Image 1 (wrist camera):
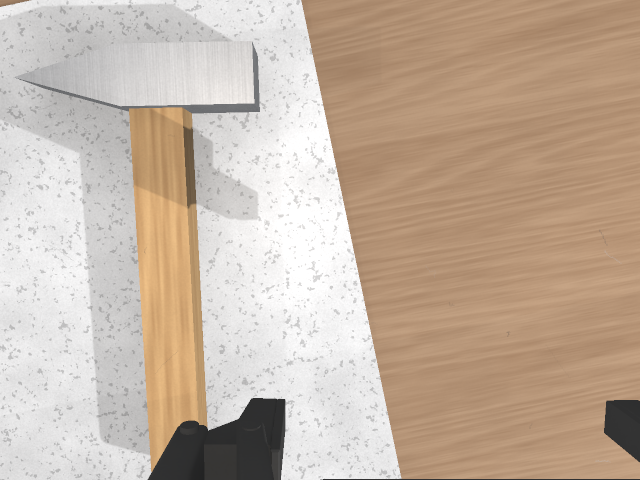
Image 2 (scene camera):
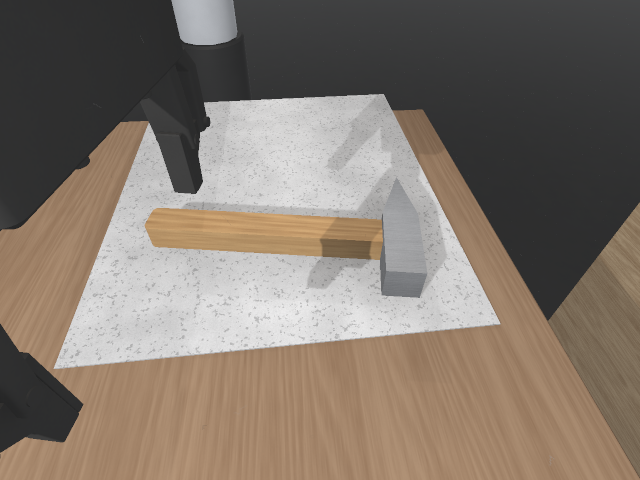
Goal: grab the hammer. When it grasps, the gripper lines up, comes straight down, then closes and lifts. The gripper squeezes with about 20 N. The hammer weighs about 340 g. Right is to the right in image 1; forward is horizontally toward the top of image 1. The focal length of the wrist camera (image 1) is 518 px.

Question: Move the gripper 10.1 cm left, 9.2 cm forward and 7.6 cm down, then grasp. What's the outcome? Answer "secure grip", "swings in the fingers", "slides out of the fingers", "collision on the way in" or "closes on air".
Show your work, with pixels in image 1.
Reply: Open fingertips: [49, 126] and [277, 130]
Their height above the table: 0.6 cm
Way in: clear.
The fingers overlap it by 1.1 cm from their tips.
Width at the pads: 2.0 cm
Once gripped, the pads press on it head-on.
Weight: about 340 g
Center of mass: [166, 103], 1.0 cm horizontally from the middle of where it's gripped
The pads can hold that.
Answer: secure grip

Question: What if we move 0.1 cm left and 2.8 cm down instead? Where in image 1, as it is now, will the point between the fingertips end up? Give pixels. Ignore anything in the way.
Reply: [422, 379]

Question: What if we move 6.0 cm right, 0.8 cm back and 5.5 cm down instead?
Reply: [555, 374]

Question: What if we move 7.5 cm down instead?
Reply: [400, 340]

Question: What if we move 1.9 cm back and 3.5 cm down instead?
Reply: [419, 423]
